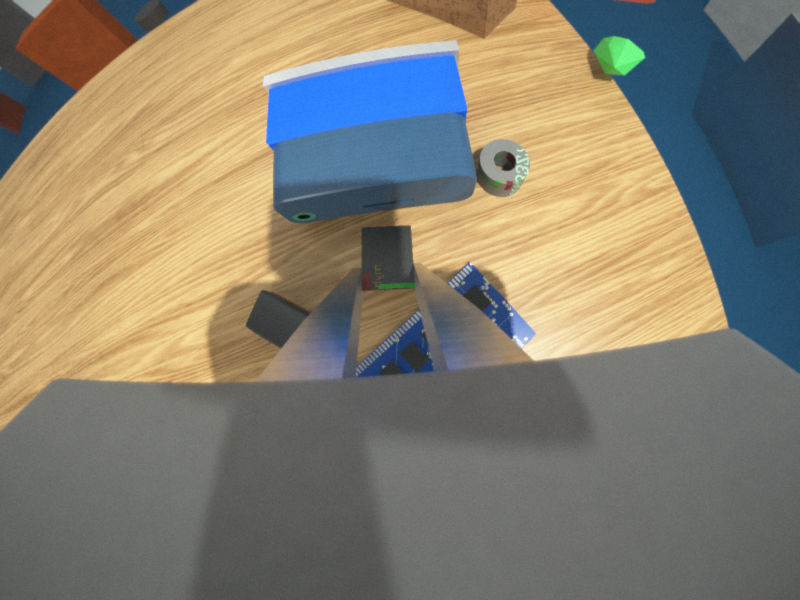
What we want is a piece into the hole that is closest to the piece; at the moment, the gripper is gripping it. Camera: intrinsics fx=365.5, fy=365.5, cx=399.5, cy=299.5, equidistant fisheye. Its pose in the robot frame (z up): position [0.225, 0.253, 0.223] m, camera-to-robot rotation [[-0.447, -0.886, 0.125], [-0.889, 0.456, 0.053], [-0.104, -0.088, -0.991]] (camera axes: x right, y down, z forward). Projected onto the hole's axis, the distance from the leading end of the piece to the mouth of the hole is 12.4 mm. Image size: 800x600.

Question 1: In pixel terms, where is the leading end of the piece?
(386, 227)

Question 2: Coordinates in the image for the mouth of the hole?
(388, 203)

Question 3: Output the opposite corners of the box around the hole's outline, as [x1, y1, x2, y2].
[362, 198, 413, 207]

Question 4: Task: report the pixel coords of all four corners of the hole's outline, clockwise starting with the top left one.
(362, 205), (413, 198), (413, 200), (364, 207)

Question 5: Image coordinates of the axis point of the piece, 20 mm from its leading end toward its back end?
(387, 264)

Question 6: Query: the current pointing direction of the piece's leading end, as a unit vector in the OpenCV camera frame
[-0.05, -0.95, 0.31]

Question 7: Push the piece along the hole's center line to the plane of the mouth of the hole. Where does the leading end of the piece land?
(383, 203)

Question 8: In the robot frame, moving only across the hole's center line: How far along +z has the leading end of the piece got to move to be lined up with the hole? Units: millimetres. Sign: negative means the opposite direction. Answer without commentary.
0

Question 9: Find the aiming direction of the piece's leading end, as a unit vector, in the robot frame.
[0.90, -0.37, -0.22]

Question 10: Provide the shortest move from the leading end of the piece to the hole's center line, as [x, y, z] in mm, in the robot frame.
[-0.8, -2.1, -0.4]

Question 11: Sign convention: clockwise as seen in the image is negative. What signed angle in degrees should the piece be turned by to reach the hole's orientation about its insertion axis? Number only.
7

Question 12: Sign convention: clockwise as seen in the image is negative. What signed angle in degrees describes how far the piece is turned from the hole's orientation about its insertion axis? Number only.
-7

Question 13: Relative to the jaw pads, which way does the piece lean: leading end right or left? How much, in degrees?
right, 2°

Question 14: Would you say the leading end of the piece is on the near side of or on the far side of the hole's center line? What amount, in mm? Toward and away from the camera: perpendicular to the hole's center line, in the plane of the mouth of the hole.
0 mm

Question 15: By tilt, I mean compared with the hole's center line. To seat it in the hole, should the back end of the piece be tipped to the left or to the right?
right

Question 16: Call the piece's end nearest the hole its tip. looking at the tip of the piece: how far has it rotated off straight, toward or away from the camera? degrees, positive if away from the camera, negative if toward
+12°

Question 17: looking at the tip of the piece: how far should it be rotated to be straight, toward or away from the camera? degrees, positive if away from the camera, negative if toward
-12°
